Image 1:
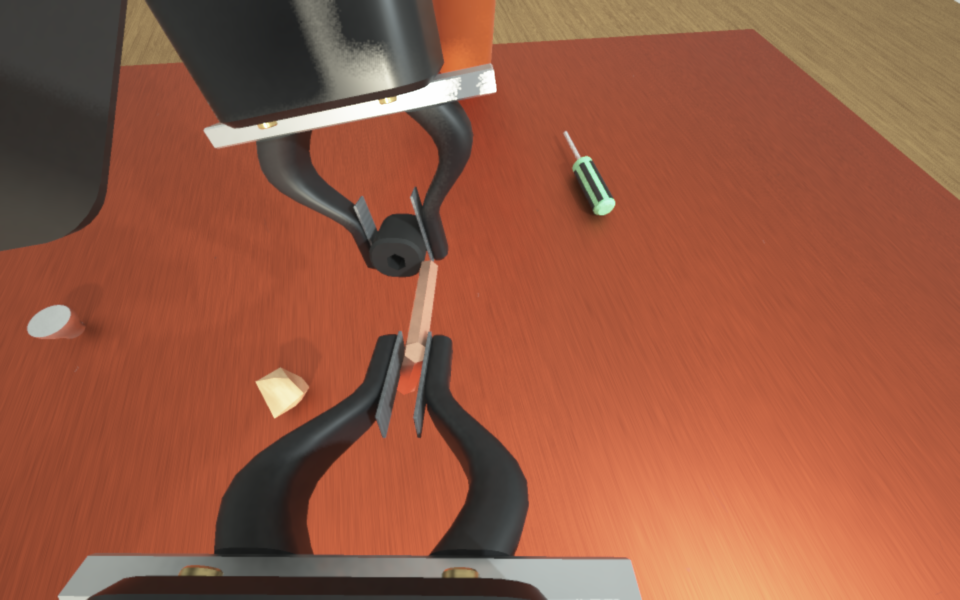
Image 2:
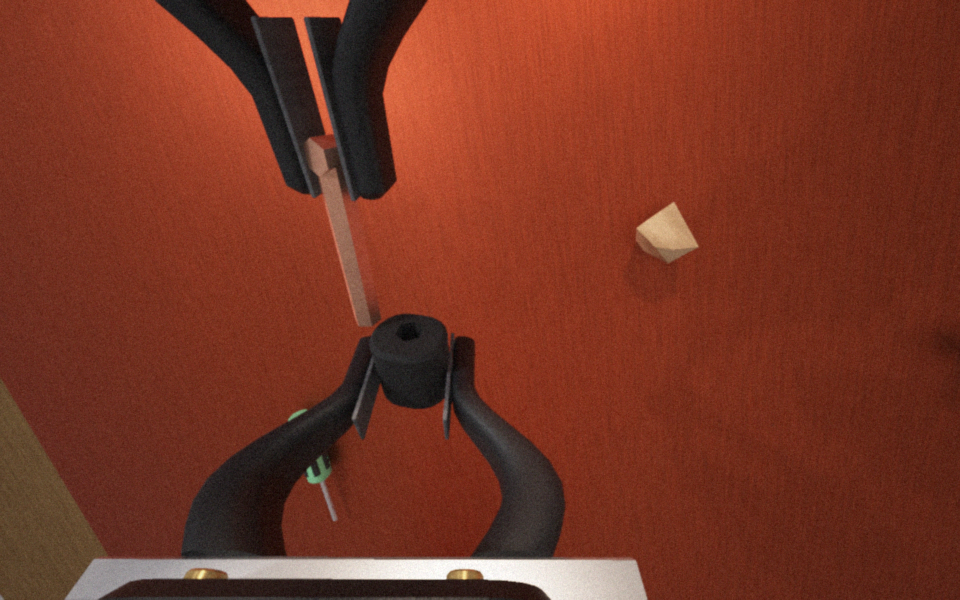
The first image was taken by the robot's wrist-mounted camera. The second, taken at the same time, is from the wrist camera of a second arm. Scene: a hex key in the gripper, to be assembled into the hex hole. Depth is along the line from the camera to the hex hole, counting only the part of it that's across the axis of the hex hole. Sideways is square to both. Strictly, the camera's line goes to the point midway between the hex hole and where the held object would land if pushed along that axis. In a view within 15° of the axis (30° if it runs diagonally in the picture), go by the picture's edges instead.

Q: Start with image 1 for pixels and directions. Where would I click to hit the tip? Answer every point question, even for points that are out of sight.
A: (429, 266)
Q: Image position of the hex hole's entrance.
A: (396, 262)
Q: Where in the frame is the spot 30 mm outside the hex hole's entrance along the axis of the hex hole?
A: (377, 316)
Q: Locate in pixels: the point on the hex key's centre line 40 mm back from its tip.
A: (415, 352)
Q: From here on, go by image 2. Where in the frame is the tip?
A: (368, 320)
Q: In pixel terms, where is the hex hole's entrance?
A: (409, 331)
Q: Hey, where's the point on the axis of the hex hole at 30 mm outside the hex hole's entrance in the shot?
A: (391, 228)
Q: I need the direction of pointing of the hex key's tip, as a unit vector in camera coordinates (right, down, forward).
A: [-0.01, 0.82, 0.57]
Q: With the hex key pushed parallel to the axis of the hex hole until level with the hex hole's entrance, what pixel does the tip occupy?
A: (369, 321)
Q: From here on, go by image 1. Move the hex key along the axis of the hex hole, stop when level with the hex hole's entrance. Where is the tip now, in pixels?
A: (429, 266)
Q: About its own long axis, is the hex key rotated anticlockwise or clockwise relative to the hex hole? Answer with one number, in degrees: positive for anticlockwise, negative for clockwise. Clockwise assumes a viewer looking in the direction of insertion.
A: -18
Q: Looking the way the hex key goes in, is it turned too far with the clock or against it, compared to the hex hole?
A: With it
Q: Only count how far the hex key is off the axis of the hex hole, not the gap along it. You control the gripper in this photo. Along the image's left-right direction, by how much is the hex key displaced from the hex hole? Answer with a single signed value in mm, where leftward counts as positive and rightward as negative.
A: -12.1 mm
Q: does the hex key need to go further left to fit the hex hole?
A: yes
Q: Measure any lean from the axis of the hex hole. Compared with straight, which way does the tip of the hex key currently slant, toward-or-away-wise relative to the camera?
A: Toward the camera
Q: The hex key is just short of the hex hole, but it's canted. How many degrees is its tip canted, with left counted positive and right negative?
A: +2°
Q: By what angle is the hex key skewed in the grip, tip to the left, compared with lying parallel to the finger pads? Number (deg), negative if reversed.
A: 1
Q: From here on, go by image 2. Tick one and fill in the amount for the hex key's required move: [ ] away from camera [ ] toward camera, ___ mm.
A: Toward camera, 7.7 mm
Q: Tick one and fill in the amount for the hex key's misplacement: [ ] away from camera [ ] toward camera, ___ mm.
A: Away from camera, 7.7 mm
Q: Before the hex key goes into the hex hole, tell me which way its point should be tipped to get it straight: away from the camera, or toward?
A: Away
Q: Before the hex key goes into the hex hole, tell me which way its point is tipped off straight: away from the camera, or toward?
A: Toward
